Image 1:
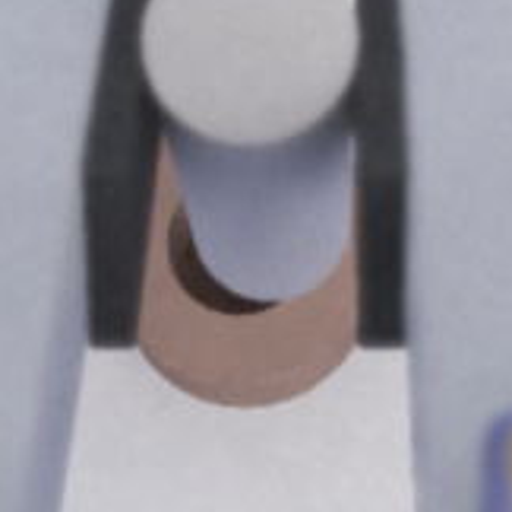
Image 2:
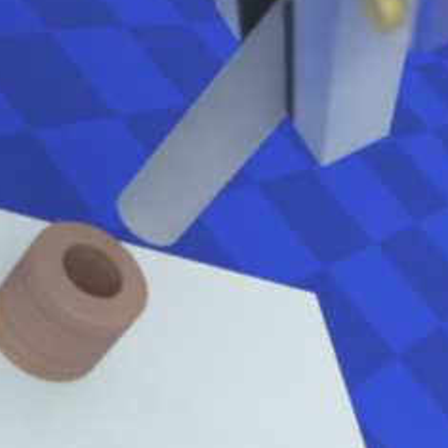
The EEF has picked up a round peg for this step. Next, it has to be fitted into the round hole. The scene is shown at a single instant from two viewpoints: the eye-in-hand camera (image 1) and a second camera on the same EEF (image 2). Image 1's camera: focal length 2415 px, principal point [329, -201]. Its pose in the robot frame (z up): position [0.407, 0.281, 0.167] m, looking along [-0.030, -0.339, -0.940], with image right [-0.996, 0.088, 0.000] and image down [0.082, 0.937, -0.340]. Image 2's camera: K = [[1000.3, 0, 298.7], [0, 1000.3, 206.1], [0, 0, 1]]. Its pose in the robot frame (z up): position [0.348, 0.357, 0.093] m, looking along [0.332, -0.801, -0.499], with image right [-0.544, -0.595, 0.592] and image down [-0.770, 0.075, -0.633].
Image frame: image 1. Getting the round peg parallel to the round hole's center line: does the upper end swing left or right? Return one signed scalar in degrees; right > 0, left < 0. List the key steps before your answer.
Bottom at [271, 221]
30 mm back along its center line: [259, 117]
If it were straight, that would be at [259, 125]
The difference has a component of 0.0 px right
At about 17.85 px/mm, that's 0.0 / 17.85 = 0.0 mm
Its upper end leans asin(0.0 / 30) = 0° that way
So: 0
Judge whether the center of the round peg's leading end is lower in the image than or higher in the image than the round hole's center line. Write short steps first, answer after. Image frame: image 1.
Bottom at [271, 221], round hole at [239, 241]
Gap along the axis ≈ 17.0 mm
Pushed straight in, it lands at [276, 261]
Its miss has a component of 20.5 px down in the image
Scale that way ≈ 13.58 px/mm
Offset = 20.5 / 13.58 = 1.5 mm
So: lower
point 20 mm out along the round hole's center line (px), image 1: [229, 190]
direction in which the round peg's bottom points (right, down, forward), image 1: [0.00, 0.36, 0.93]
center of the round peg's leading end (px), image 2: [148, 217]
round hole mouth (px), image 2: [93, 270]
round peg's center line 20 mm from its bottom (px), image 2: [224, 127]
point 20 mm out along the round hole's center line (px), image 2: [158, 190]
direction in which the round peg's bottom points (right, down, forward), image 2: [-0.60, 0.63, 0.49]
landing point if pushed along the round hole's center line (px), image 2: [92, 285]
